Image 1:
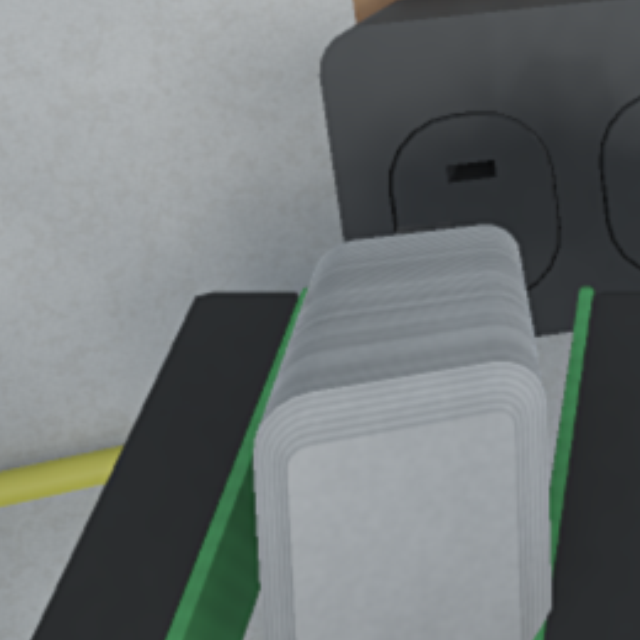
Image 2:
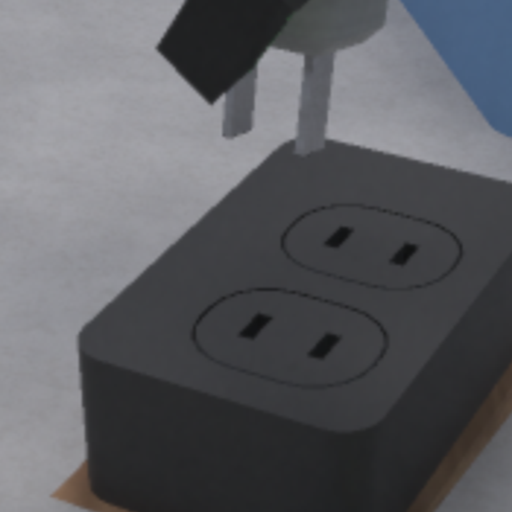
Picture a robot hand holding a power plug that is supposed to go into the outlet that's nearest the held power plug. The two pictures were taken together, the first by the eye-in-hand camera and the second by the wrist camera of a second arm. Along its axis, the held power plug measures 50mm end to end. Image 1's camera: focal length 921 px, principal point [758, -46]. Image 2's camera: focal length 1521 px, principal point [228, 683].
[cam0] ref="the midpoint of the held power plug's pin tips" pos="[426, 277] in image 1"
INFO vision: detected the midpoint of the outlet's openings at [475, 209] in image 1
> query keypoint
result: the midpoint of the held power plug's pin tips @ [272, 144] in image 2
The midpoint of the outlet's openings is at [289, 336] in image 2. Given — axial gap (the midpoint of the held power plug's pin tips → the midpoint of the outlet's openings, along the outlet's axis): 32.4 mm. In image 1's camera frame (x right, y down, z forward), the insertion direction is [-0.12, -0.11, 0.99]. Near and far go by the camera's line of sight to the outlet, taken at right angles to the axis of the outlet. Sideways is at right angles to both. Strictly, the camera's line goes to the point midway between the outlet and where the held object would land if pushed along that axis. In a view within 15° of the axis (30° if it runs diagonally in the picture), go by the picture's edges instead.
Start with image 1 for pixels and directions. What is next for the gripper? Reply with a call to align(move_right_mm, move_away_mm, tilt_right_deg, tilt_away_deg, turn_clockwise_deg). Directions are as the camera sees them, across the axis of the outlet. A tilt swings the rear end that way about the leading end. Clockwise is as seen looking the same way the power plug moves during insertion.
align(2.0, 3.5, -9, 7, -5)
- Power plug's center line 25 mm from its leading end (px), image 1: [420, 380]
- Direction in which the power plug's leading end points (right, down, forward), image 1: [-0.32, -0.08, 0.95]
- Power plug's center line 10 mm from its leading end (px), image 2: [279, 75]
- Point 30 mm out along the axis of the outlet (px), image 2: [295, 165]
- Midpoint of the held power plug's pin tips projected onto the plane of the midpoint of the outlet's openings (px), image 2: [268, 329]
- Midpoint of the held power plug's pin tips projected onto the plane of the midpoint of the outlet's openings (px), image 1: [473, 185]
